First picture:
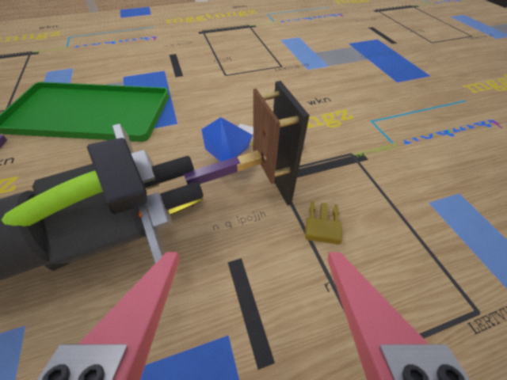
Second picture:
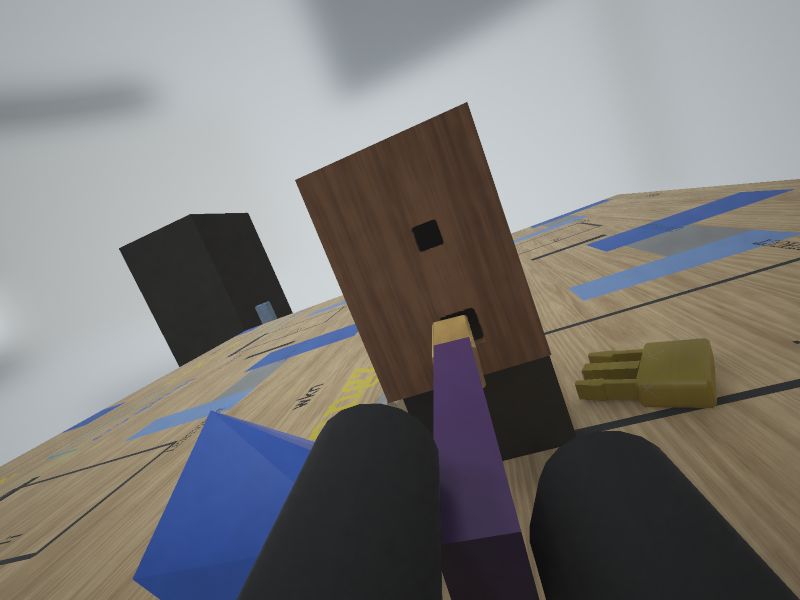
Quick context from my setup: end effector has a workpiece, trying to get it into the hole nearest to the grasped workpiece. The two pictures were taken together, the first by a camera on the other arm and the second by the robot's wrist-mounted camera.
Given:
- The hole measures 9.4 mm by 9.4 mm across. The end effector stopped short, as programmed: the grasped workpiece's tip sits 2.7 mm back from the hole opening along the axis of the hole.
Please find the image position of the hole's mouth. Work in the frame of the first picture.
[263, 158]
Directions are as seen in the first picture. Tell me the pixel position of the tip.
[259, 157]
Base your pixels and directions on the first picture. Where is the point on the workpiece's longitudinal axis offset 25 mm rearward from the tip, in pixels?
[232, 165]
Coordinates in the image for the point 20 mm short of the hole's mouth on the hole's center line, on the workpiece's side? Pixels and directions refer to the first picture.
[241, 164]
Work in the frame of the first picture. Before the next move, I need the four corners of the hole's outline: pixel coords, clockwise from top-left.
[261, 150], [265, 158], [265, 165], [261, 158]
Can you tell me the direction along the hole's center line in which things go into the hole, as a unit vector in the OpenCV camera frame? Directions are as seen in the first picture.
[0.94, -0.27, 0.22]
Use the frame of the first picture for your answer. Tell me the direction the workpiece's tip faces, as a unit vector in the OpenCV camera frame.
[0.92, -0.32, 0.21]
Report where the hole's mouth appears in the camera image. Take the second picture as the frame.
[462, 329]
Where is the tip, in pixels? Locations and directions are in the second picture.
[453, 334]
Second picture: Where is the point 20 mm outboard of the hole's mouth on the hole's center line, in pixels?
[464, 358]
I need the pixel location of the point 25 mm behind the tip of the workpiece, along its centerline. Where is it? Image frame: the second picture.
[459, 378]
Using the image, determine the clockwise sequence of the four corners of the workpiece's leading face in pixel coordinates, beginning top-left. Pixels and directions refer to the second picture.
[432, 323], [465, 314], [473, 345], [441, 353]
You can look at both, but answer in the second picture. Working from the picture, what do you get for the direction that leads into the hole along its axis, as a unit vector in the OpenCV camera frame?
[0.14, -0.22, 0.97]
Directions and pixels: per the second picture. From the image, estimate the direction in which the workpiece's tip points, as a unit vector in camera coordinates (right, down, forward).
[0.09, -0.25, 0.97]
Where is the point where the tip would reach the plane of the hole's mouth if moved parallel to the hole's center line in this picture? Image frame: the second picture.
[453, 331]
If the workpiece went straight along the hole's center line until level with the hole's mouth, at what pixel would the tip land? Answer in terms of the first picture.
[262, 156]
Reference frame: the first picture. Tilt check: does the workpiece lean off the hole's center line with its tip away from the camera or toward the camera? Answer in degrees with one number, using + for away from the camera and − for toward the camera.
-0.2
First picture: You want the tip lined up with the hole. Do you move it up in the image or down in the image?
Down
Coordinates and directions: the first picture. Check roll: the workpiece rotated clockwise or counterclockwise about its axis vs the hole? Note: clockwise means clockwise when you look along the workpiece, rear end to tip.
Clockwise
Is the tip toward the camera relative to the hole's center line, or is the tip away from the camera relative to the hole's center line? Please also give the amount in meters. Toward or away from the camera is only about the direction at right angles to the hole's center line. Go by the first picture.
Away, 0.0013 m
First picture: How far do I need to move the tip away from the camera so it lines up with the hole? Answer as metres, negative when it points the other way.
-0.0013
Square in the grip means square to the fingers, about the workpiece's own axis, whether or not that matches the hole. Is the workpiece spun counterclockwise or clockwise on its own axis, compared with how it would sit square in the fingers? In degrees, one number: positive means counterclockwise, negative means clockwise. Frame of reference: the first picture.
20.9
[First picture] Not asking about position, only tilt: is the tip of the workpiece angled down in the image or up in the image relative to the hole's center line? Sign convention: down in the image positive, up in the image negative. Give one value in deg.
-3.2
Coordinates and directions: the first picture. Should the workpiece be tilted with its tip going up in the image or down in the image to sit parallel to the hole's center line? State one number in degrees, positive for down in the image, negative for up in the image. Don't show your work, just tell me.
3.2
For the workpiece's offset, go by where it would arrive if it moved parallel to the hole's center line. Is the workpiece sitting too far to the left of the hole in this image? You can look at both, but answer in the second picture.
Yes
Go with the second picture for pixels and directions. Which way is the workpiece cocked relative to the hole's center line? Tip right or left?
Left
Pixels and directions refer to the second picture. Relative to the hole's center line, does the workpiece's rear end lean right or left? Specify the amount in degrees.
Right, 2.8°
